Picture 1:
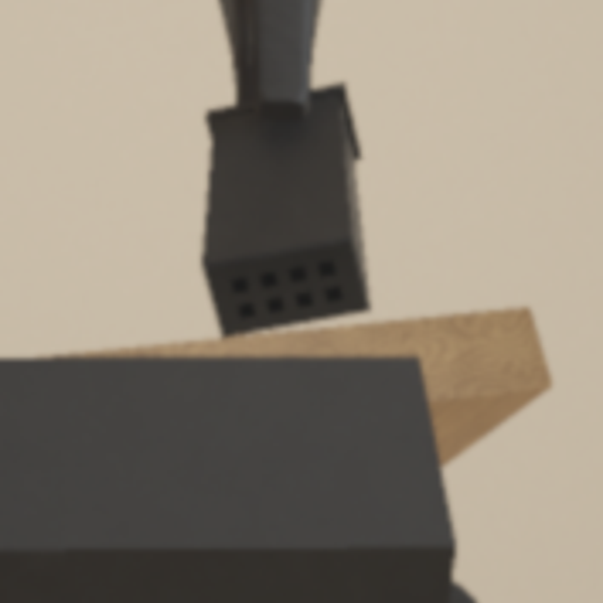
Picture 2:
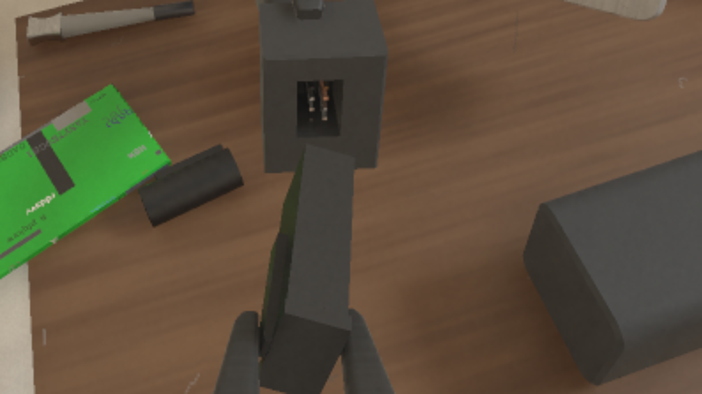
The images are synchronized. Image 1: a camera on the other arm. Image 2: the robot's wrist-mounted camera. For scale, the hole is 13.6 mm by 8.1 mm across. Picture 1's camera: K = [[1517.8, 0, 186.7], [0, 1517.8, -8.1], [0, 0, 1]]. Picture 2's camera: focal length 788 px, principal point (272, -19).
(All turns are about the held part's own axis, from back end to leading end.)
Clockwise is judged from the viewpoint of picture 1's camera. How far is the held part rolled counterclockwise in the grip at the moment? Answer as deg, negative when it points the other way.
+16

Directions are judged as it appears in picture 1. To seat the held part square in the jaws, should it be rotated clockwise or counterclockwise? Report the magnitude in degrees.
16 deg clockwise
